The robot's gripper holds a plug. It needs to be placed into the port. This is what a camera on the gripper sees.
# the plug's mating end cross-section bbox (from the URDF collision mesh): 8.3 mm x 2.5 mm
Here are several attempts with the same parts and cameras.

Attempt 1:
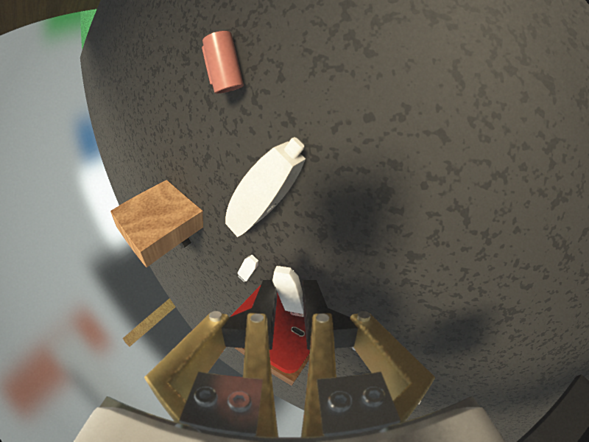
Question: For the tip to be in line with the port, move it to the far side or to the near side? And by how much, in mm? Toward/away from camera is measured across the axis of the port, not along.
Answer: far side, 3 mm
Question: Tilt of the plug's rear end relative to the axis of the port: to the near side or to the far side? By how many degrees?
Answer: near side, 4°
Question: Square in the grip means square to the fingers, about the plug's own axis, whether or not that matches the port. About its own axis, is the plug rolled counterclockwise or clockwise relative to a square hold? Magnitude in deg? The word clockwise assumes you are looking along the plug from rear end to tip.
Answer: clockwise, 18°
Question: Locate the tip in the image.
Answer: [297, 314]
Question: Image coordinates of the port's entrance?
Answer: [297, 331]
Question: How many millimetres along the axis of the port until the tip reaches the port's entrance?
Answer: 30 mm

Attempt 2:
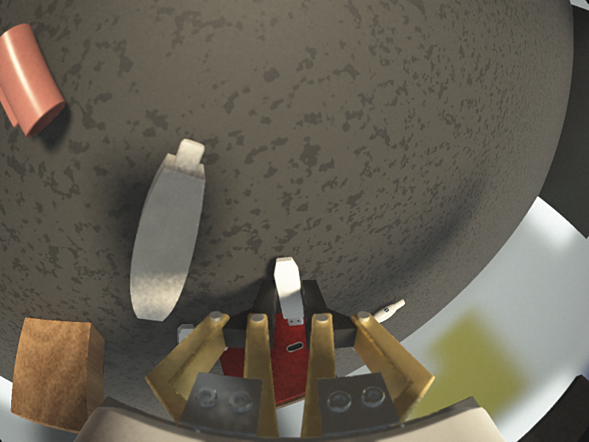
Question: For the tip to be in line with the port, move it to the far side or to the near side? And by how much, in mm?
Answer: near side, 7 mm
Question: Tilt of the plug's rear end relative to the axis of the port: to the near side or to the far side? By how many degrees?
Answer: far side, 17°
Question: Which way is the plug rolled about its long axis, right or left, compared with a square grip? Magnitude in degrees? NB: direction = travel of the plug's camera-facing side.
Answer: left, 1°
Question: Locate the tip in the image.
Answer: [295, 323]
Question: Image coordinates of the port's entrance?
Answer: [295, 346]
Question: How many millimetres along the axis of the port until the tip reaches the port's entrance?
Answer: 18 mm

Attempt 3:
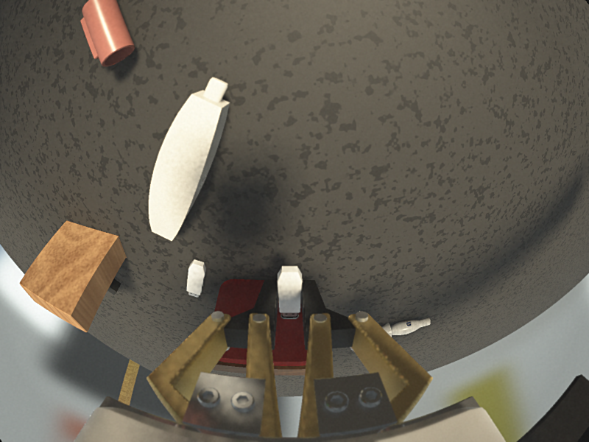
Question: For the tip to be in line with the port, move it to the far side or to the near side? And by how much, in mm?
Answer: 0 mm
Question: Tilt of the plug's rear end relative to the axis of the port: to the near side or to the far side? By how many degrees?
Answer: 0°
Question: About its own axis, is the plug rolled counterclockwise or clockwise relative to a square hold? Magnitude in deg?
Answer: 0°
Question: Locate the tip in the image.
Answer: [289, 314]
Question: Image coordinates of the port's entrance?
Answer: [289, 315]
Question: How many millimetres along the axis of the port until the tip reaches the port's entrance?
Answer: 1 mm

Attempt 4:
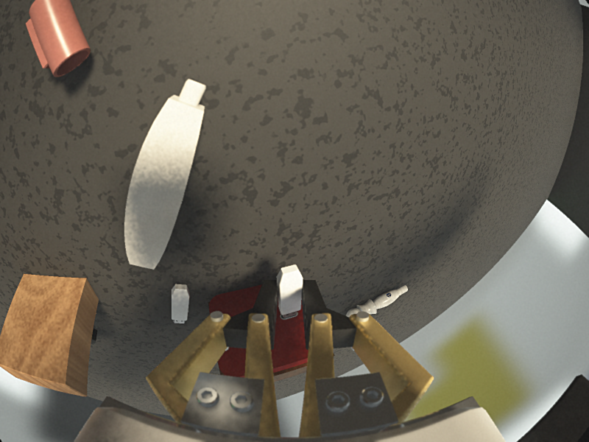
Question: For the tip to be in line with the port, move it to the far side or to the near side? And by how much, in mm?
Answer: 0 mm
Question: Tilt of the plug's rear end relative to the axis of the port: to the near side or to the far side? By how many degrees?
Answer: 0°
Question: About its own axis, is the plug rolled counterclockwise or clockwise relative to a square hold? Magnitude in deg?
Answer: counterclockwise, 19°
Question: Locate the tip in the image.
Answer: [289, 314]
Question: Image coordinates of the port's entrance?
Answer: [289, 314]
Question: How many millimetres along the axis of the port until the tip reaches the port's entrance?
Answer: 0 mm

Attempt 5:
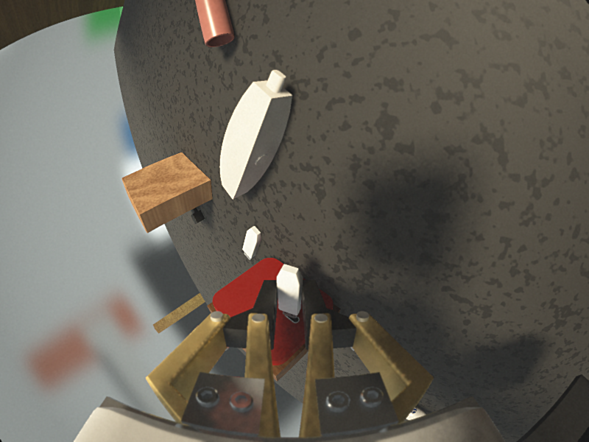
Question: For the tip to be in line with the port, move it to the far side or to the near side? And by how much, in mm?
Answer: near side, 1 mm
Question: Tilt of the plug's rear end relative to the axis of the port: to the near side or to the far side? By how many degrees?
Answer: 0°
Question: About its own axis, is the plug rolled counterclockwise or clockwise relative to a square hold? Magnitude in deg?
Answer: clockwise, 22°
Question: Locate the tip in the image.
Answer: [289, 314]
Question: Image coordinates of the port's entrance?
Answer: [291, 316]
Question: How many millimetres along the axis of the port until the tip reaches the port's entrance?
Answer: 0 mm

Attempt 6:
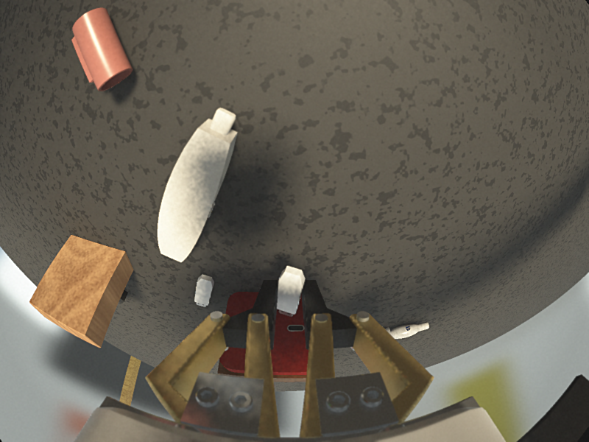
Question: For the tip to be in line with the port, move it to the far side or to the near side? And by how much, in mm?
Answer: near side, 4 mm
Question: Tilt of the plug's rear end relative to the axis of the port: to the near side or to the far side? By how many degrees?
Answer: 0°
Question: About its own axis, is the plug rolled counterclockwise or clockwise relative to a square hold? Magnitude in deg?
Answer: clockwise, 18°
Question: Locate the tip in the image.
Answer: [285, 313]
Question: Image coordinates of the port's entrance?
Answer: [295, 328]
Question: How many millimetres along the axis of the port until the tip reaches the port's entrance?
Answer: 12 mm
